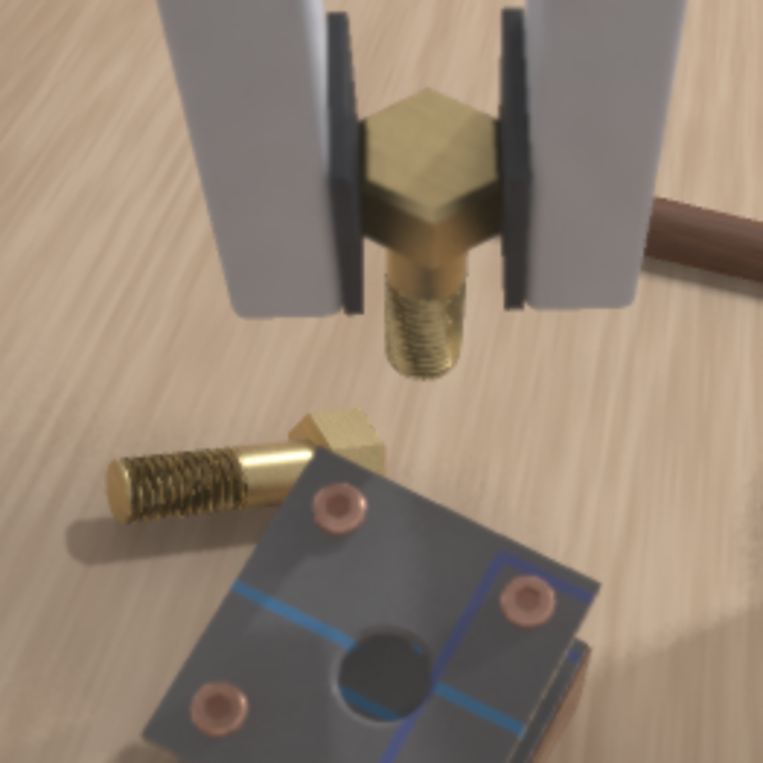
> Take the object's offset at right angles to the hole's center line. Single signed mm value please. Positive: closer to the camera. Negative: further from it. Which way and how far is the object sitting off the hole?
-34.3
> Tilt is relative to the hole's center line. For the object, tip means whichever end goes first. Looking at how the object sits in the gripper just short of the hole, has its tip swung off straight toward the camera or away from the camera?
Its tip has swung 2.9° toward the camera.
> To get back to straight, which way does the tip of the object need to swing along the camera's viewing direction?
Away from the camera
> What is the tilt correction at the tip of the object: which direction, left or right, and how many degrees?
Right, 1.6°
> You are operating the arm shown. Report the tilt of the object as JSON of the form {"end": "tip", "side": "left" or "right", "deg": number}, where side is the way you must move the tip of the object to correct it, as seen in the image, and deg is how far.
{"end": "tip", "side": "right", "deg": 1.6}
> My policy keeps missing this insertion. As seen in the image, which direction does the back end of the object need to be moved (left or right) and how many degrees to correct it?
Left, 1.6 degrees
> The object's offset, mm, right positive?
4.9 mm
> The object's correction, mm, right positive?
-4.9 mm
